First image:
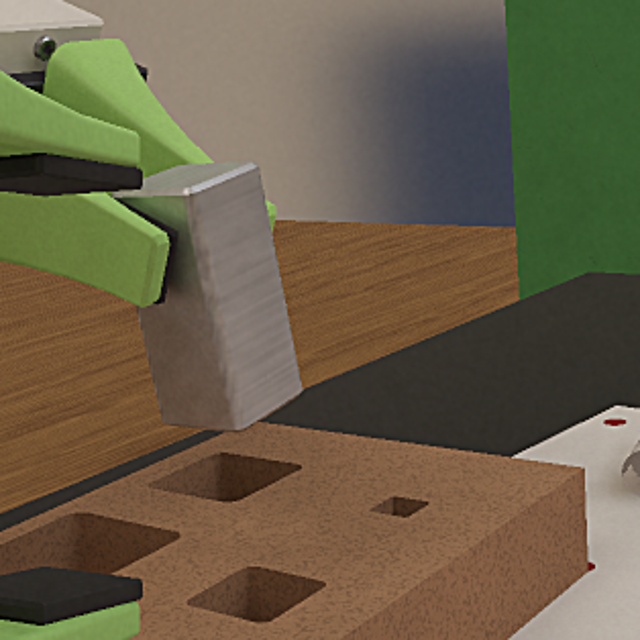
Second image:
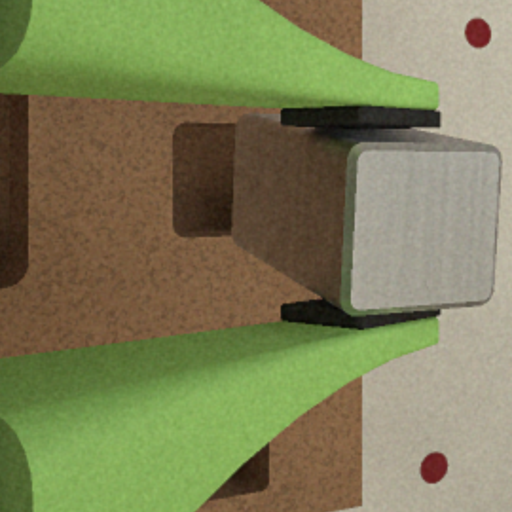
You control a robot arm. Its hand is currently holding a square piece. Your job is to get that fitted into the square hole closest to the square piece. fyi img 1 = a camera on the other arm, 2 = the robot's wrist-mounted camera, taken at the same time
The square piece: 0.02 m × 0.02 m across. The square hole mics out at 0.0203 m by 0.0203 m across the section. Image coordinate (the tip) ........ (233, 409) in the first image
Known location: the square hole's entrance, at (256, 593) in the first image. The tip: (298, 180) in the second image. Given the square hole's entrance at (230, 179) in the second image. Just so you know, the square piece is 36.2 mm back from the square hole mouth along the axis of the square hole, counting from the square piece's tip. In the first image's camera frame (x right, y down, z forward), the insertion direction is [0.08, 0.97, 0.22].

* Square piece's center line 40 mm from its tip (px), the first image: (188, 200)
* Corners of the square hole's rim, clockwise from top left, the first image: (181, 603), (249, 564), (331, 583), (265, 625)
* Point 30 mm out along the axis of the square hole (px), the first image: (241, 442)
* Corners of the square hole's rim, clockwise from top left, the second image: (172, 122), (285, 125), (285, 234), (172, 238)
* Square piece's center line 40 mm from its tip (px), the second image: (411, 222)
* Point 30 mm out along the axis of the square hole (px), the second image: (292, 181)
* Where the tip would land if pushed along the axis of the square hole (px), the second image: (222, 178)
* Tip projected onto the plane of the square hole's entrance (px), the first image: (251, 591)
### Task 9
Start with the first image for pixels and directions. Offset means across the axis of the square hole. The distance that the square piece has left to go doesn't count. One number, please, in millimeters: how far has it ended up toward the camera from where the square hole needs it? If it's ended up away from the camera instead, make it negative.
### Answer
-1 mm
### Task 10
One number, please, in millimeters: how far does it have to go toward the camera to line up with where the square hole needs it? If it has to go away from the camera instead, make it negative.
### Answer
+1 mm
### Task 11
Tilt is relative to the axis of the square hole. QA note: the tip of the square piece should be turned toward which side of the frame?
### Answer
Left
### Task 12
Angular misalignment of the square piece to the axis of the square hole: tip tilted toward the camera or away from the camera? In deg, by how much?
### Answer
Away, 4°
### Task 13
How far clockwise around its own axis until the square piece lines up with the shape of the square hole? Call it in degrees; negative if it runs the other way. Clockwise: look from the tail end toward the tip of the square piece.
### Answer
0
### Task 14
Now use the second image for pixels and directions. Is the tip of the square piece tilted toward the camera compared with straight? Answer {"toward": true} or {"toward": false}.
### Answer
{"toward": false}
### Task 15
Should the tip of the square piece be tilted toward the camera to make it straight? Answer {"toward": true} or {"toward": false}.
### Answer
{"toward": true}
